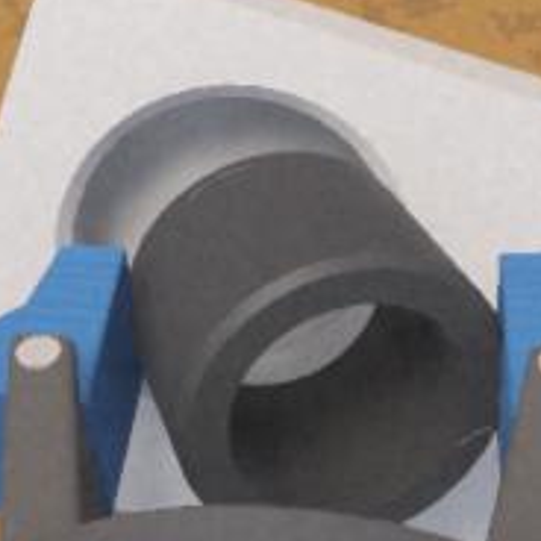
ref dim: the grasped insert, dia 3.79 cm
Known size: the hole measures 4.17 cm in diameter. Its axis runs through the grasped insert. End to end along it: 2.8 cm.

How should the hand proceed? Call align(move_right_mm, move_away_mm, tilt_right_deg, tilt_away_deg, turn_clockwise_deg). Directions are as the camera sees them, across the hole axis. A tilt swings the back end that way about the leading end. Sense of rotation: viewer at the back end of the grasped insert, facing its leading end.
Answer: align(-4.9, -2.8, -13, -9, 0)
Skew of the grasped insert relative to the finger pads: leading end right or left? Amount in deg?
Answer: Left, 22°
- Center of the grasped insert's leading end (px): [276, 291]
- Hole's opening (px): [233, 259]
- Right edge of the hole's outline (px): [397, 245]
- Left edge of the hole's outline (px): [70, 269]
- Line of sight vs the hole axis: 20°
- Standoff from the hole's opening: 5.3 mm
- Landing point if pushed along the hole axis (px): [274, 276]
